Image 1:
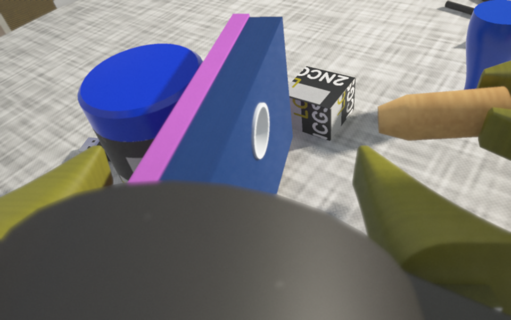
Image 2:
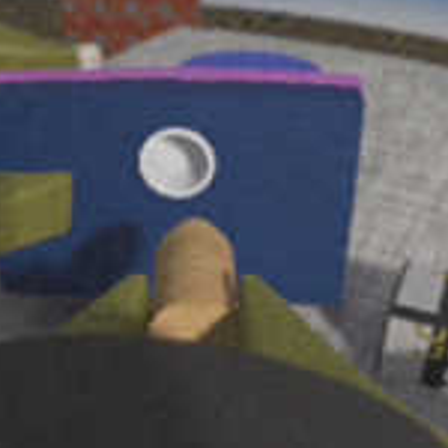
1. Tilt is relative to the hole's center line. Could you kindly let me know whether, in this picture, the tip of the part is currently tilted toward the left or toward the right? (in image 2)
The tip is tilted toward the left.
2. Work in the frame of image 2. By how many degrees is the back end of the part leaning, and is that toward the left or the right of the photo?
4°, toward the right.
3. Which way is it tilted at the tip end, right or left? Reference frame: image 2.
left
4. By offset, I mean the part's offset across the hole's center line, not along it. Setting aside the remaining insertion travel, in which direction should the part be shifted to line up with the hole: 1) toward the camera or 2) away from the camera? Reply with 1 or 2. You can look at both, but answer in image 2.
2
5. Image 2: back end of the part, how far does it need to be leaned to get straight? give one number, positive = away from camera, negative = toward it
+6°
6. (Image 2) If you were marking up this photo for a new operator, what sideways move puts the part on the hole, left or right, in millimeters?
Left, 8.0 mm
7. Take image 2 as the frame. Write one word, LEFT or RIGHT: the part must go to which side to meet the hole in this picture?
LEFT
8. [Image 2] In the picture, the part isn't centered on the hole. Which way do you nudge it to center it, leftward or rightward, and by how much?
Leftward, 8.0 mm
